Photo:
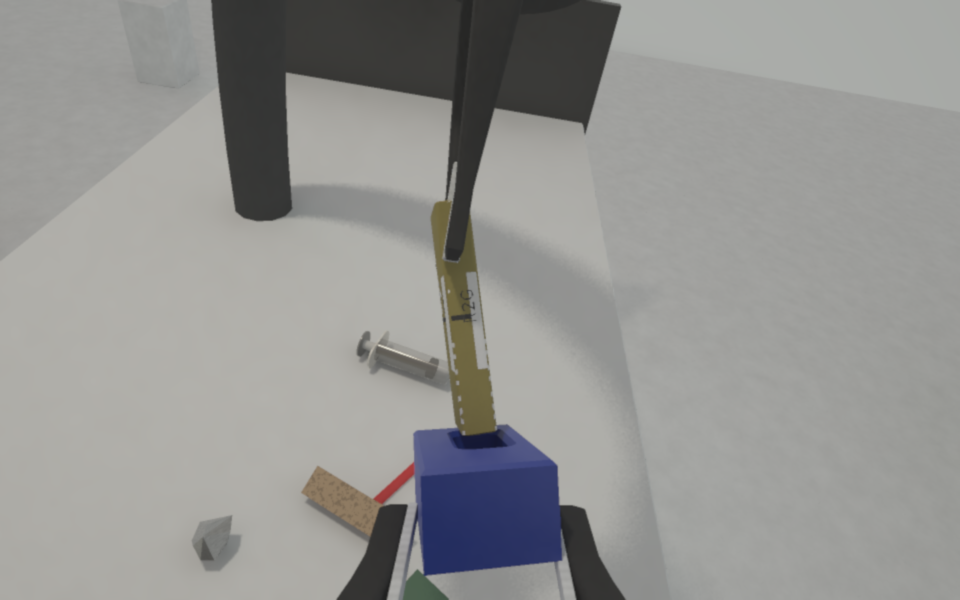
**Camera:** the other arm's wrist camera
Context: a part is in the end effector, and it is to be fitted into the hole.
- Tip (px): (475, 427)
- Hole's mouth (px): (479, 437)
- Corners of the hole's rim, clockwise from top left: (450, 431), (495, 428), (513, 445), (460, 449)
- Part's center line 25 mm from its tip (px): (464, 337)
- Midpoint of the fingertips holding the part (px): (446, 266)
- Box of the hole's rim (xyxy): [450, 428, 513, 449]
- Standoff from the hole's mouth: 1 mm
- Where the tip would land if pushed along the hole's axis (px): (475, 432)
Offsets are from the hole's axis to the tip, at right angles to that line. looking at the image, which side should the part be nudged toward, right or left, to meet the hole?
right
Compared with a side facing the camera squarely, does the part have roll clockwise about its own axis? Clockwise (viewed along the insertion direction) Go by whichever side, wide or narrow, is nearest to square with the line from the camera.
No
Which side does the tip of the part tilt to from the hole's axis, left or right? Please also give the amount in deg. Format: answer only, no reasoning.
5° right
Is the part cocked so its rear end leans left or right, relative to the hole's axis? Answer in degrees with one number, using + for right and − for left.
-5
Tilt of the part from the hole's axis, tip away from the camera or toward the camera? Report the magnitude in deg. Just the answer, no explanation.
1° away
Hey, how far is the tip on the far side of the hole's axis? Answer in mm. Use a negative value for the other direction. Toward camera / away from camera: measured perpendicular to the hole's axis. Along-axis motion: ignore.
7
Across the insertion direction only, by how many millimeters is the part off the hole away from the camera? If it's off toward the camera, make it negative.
+7 mm
